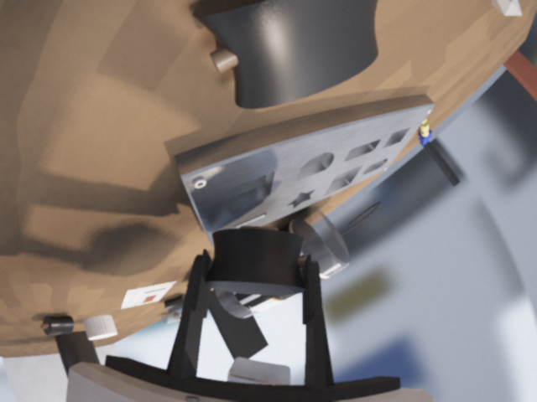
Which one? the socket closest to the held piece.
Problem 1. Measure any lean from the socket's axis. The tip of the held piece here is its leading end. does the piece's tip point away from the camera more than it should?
yes
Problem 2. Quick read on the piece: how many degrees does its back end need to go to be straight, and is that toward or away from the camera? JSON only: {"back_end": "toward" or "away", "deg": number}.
{"back_end": "away", "deg": 18}
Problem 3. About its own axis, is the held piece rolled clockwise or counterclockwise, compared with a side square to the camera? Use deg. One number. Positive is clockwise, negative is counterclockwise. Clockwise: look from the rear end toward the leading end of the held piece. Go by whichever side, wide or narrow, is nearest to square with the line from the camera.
-4
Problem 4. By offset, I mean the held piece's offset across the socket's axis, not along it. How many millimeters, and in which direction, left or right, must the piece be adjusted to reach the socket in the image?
2.3 mm, left
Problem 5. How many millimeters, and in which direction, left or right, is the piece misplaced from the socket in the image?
2.3 mm, right
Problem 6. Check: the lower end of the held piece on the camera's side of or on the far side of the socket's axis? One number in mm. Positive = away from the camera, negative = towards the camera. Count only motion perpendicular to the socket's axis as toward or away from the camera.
-8.1
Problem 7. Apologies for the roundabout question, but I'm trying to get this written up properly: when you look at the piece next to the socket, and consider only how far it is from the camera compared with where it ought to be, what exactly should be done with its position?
Move it farther from the camera
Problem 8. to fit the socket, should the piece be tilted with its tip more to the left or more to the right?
left
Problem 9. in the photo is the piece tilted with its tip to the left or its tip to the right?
right
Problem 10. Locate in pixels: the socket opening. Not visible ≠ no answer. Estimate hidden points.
(250, 220)
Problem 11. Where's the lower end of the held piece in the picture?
(258, 228)
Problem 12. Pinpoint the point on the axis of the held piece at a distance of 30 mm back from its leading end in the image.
(254, 280)
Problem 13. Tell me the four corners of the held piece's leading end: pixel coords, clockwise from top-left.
(240, 225), (277, 227), (276, 230), (241, 228)
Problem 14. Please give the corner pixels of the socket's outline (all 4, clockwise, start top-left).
(233, 226), (267, 212), (266, 215), (233, 228)
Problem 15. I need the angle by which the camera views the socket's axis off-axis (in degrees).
70 deg
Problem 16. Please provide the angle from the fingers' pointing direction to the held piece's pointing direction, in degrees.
0 deg
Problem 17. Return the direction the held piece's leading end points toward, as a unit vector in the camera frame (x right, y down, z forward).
[0.05, -0.77, 0.64]
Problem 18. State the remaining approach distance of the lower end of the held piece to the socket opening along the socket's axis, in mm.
9.0 mm
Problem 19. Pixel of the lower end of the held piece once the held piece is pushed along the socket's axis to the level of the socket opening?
(251, 214)
